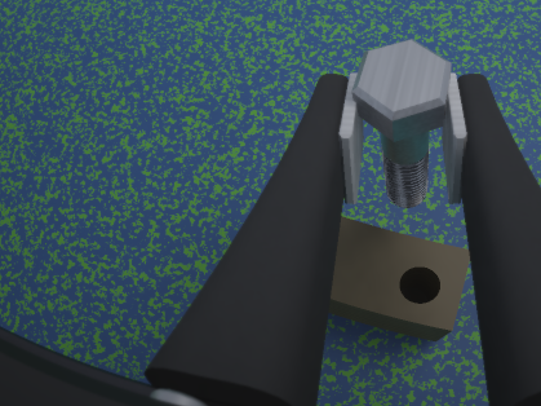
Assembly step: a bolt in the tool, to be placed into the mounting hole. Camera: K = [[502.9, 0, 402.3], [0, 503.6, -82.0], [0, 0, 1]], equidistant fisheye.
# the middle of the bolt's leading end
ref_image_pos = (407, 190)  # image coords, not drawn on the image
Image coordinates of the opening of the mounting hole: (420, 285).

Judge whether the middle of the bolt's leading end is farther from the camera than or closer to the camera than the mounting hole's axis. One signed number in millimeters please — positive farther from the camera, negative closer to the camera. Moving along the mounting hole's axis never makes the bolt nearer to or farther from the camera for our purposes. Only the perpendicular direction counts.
+18.8
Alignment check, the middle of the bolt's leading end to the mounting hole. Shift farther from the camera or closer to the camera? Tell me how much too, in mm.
18.8 mm closer
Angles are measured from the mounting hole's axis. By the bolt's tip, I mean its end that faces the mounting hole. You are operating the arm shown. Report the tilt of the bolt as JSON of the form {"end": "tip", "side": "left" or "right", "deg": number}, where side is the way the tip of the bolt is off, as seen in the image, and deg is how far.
{"end": "tip", "side": "right", "deg": 6}
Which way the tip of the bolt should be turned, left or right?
It should be turned to the left.
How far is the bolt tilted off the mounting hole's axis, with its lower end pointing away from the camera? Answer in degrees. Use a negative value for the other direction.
0
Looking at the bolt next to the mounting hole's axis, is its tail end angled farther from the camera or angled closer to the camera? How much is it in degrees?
0°
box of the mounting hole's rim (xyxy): [399, 266, 440, 303]
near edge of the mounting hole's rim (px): (414, 302)
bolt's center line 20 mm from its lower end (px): (405, 153)
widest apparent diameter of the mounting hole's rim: 41 px
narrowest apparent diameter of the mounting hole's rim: 37 px
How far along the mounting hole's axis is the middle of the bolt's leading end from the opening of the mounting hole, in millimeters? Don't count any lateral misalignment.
Unclear when looking along the axis: roughly 5 to 20 mm. A side view would settle it.
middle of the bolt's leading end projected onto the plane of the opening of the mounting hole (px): (402, 211)
